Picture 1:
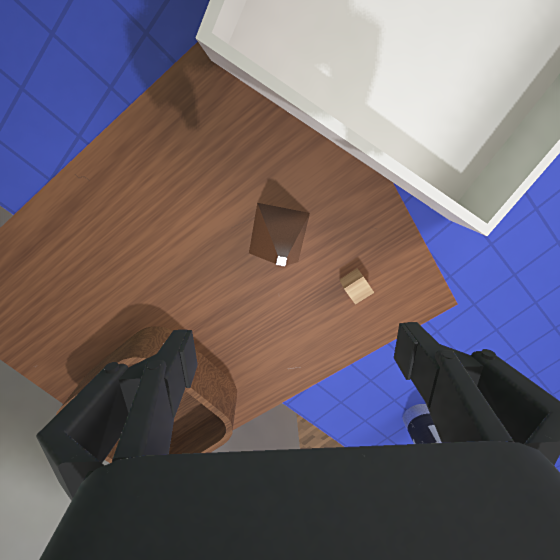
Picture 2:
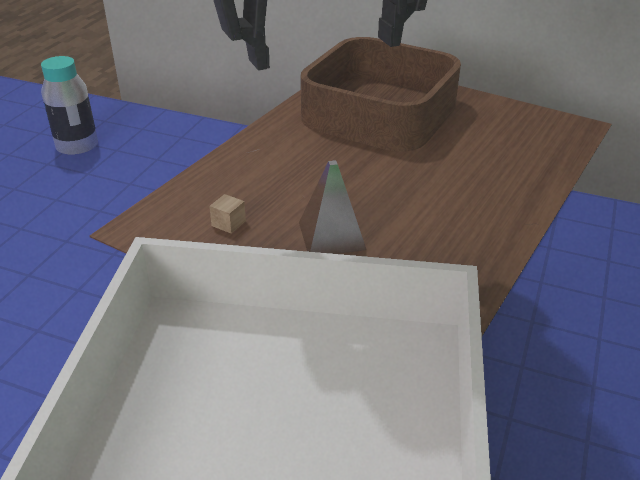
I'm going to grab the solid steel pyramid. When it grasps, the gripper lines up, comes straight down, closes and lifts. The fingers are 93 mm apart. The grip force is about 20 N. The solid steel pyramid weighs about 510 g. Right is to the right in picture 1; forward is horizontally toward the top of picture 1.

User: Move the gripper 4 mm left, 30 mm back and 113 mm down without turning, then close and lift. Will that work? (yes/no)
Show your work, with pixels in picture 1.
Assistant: Open fingertips: (224, 294) and (334, 291)
Their height above the table: 48 mm
Way in: clear.
Between the pads: nothing. They close 16 mm to the side of it.
Answer: no
